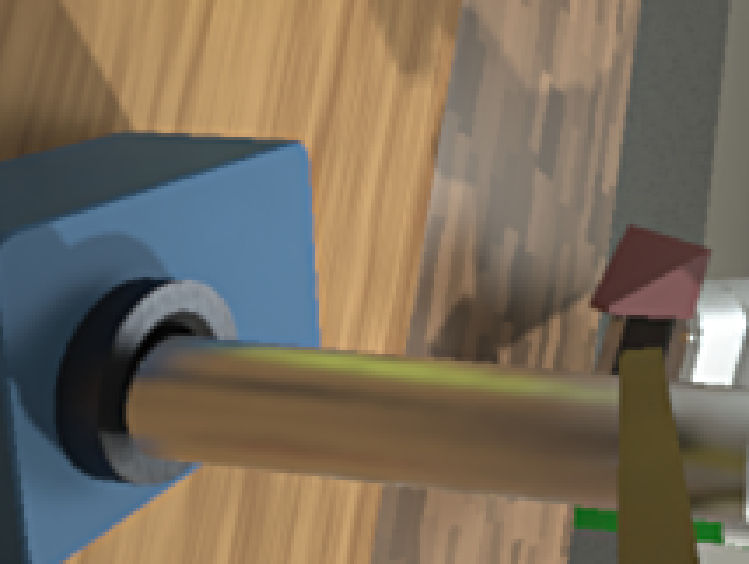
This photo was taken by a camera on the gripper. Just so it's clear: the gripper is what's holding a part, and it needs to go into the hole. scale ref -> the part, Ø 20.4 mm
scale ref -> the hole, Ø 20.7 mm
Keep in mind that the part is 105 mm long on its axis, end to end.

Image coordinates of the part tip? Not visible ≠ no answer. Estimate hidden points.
[161, 395]
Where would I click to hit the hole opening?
[174, 381]
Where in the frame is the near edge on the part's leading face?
[128, 392]
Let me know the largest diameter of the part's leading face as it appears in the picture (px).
102
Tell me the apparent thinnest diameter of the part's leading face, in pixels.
63
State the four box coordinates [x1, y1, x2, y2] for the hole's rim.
[130, 321, 213, 442]
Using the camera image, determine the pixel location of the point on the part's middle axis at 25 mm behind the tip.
[296, 409]
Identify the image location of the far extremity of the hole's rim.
[210, 385]
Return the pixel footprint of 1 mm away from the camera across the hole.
3.8
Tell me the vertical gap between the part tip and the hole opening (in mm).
2.4
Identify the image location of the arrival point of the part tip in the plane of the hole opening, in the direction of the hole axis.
[149, 394]
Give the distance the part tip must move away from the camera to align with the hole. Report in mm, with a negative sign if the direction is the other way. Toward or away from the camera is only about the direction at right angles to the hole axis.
5.6
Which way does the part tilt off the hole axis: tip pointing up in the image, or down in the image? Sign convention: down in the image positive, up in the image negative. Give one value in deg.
0
